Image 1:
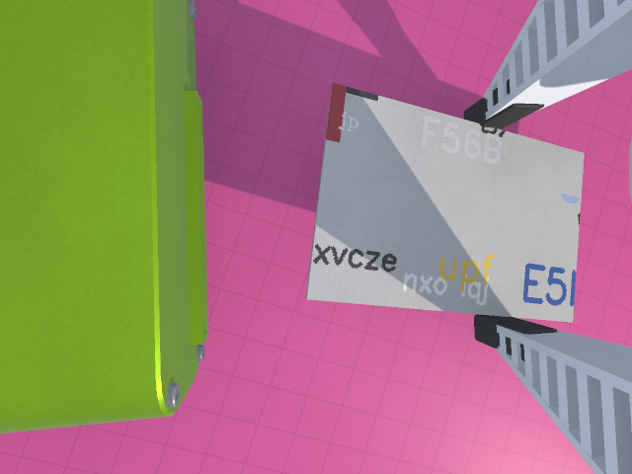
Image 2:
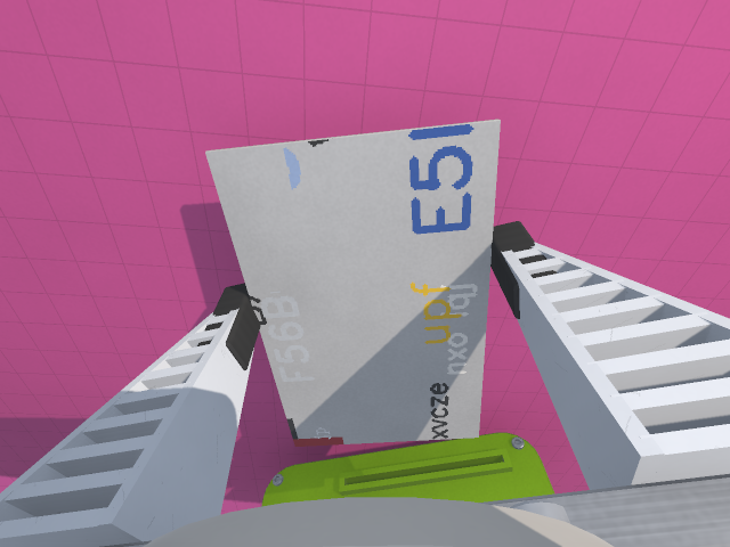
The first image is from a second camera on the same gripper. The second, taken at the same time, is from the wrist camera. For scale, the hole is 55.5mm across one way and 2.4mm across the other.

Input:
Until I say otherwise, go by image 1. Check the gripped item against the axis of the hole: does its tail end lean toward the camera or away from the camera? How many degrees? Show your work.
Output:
If it were straight, the gripped item would be seen about 99° from end-on
It's seen about 105° from end-on
Its tail end leans 105 - 99 = 6° away from the camera, so its tip points toward the camera
Answer: Away, 6 degrees
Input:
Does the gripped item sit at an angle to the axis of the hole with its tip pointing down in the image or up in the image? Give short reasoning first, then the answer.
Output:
Tip at (319, 188)
50 mm back along its center line: (485, 219)
If it were straight, that would be at (503, 187)
The difference has a component of 31.6 px down in the image
At about 3.63 px/mm, that's 31.6 / 3.63 = 8.7 mm
Its tail end leans asin(8.7 / 50) = 10° that way, so its tip points up in the image
Answer: Up
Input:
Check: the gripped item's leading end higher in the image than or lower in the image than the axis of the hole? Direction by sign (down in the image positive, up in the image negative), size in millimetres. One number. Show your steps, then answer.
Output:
Tip at (319, 188), hole at (202, 217)
Gap along the axis ≈ 28.4 mm
Pushed straight in, it lands at (198, 189)
Its miss has a component of 28.4 px up in the image
Scale that way ≈ 4.22 px/mm
Offset = 28.4 / 4.22 = 6.7 mm
Answer: -6.7
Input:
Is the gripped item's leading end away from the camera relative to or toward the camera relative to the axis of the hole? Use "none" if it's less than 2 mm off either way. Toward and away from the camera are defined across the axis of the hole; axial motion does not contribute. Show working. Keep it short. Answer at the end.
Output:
Image 1: tip at (319, 188), hole at (202, 217)
Image 2: tip at (385, 441), hole at (421, 470)
Let g be the gap along the axis, d the offset away from image 1's camera, and s the offset downward in image 1
s ≈ -6.7 mm
In image 1 it looks 27.2 mm out along the axis: 0.98 g + 0.2 d + 0.01 s = 27.2
In image 2 it looks 10.4 mm out along the axis: 0.43 g + 0.9 d - 0.09 s = 10.4
Solving: g = 28.4 mm, d = -2.7 mm
Answer: Toward
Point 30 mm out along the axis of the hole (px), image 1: (324, 215)
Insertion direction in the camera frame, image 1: [-0.99, 0.03, -0.14]
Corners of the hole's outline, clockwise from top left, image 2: (344, 478), (502, 454), (504, 461), (344, 485)
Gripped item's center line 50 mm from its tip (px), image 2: (368, 300)
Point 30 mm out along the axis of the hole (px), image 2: (404, 423)
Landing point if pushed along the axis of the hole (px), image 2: (404, 484)
